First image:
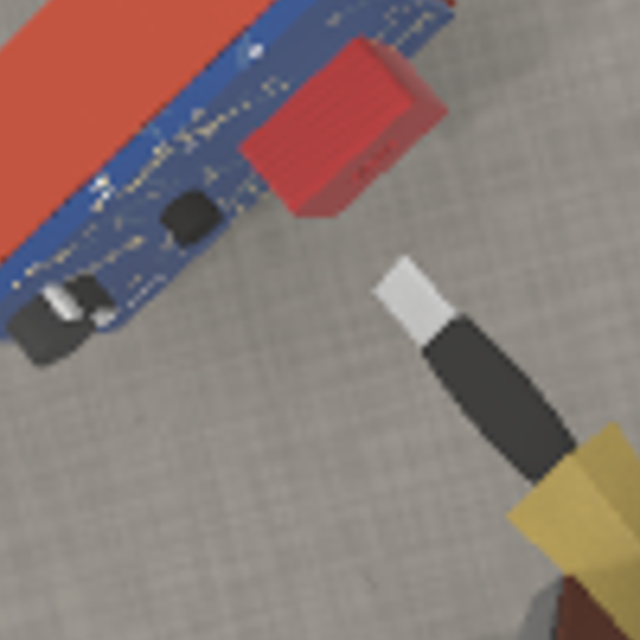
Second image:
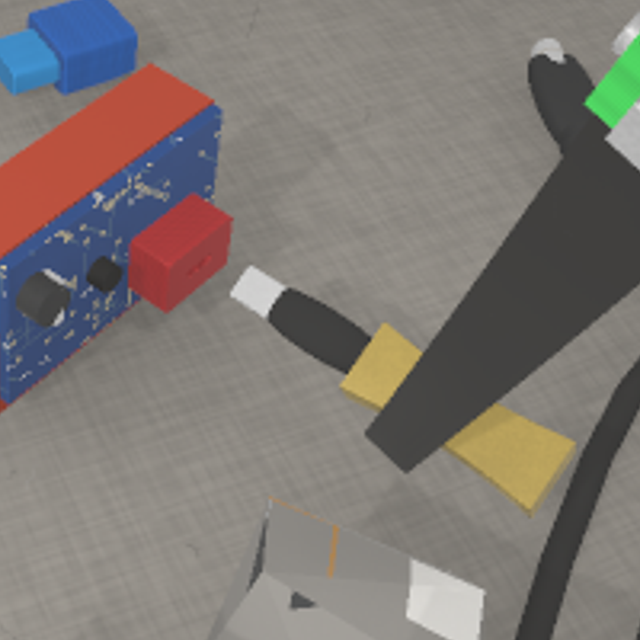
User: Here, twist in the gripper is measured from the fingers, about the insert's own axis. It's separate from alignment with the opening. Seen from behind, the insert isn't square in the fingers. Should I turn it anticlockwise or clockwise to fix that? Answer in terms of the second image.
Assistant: clockwise
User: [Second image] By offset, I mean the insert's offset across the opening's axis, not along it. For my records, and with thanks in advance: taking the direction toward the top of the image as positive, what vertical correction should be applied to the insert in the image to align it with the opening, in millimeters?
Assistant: -1.7 mm
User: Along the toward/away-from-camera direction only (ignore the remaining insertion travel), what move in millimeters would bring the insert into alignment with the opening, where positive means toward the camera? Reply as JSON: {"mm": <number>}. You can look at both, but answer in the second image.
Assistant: {"mm": -8.9}
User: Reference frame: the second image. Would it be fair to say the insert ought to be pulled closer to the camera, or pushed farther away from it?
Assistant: pushed
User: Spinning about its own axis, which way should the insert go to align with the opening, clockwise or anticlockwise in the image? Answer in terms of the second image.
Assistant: It should go clockwise.
